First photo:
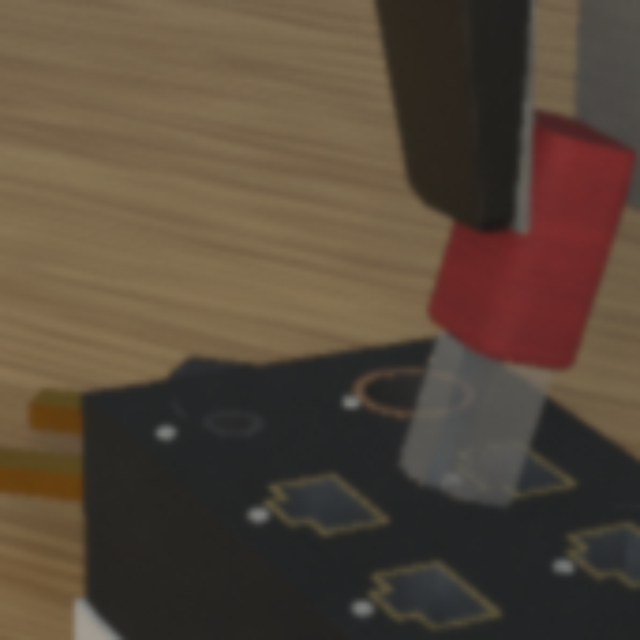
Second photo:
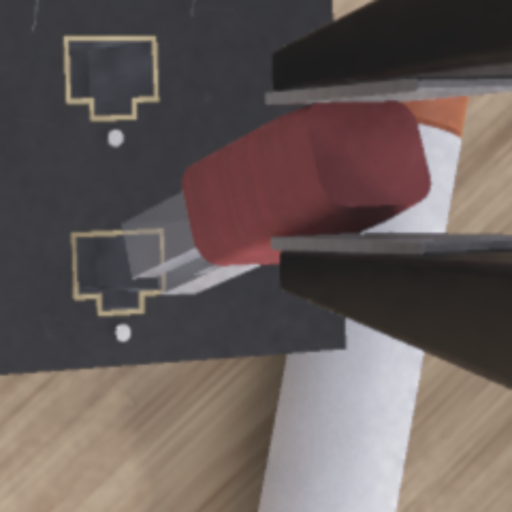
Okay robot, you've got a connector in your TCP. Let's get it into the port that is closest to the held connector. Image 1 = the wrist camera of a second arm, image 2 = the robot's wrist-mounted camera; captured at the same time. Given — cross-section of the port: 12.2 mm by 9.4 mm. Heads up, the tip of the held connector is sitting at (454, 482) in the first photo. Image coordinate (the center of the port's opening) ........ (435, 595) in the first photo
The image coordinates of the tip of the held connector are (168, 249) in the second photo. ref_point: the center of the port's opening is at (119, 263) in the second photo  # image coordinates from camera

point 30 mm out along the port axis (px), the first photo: (450, 321)
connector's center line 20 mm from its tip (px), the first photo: (512, 296)
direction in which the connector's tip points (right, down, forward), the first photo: [-0.29, 0.89, 0.36]
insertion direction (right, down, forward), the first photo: [-0.06, 0.86, 0.51]
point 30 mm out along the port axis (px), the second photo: (271, 270)
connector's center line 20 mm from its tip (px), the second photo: (267, 201)
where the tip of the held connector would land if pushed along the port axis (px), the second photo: (112, 247)
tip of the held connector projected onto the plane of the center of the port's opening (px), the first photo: (448, 588)

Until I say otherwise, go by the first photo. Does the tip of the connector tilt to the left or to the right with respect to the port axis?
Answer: left

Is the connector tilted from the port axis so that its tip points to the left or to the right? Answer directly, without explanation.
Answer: left

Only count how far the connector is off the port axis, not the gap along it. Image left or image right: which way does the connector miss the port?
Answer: Image right

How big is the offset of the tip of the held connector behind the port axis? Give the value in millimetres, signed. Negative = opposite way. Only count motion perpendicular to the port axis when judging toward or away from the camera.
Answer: 1.8

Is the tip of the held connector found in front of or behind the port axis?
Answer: behind

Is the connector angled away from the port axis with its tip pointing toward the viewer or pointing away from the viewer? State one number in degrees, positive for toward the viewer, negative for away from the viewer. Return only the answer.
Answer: 8.8

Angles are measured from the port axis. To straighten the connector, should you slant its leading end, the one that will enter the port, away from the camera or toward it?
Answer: away

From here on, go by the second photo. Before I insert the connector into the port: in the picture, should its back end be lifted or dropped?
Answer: Dropped

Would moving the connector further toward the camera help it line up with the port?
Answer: No

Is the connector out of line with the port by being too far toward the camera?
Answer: Yes
